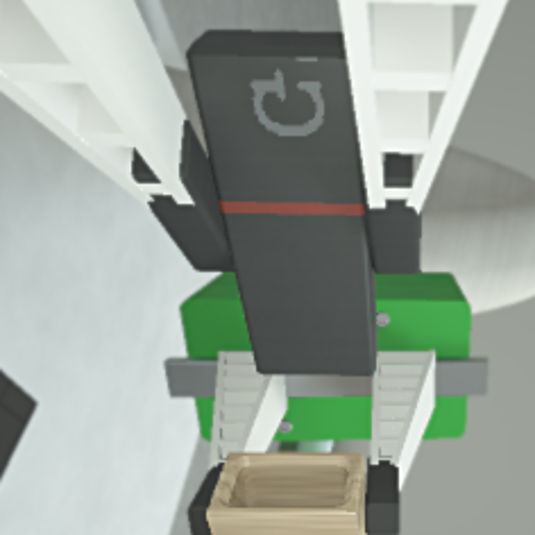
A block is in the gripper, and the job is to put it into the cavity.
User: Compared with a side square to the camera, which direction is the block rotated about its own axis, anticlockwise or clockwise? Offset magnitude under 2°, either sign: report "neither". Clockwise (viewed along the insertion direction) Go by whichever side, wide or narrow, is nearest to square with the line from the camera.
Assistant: Clockwise
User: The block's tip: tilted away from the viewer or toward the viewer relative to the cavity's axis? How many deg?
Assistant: 4° away
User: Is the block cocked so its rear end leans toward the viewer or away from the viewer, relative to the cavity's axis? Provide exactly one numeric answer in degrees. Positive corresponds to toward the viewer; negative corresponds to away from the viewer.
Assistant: 4
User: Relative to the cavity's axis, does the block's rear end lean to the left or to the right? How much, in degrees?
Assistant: 1° left
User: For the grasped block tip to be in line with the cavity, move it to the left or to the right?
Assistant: Left
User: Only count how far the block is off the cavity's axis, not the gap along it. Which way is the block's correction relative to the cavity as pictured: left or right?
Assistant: Left
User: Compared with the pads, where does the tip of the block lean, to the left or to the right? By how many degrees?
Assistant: 0°
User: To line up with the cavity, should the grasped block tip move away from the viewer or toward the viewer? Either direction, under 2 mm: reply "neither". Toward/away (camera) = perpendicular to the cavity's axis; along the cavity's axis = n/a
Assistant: neither
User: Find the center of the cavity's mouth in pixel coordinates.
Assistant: (289, 480)
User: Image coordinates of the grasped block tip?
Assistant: (319, 361)
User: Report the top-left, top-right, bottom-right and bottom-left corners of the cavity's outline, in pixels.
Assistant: (239, 459), (348, 460), (342, 502), (224, 501)
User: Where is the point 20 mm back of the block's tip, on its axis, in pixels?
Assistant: (304, 247)
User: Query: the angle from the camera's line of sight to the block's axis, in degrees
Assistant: 54
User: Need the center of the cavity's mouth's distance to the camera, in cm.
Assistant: 11.8 cm
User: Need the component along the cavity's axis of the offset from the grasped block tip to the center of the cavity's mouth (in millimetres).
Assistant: 24.6
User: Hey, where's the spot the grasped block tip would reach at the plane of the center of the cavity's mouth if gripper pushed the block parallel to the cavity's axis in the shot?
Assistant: (331, 471)
